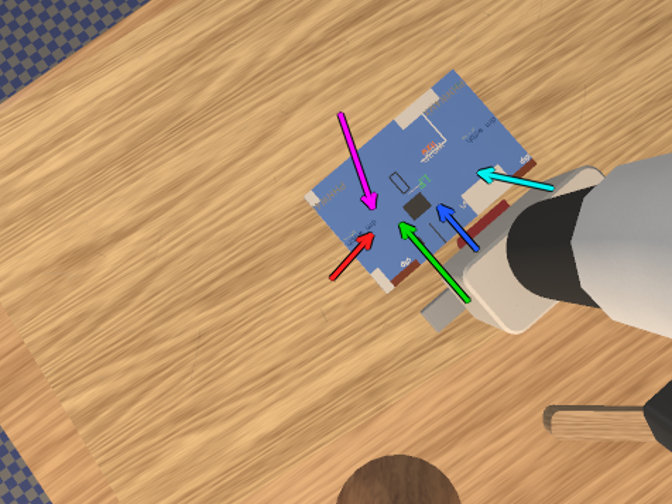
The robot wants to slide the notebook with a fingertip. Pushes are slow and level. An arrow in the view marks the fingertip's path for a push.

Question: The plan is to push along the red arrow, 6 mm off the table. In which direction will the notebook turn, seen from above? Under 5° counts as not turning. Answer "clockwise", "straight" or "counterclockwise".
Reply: straight
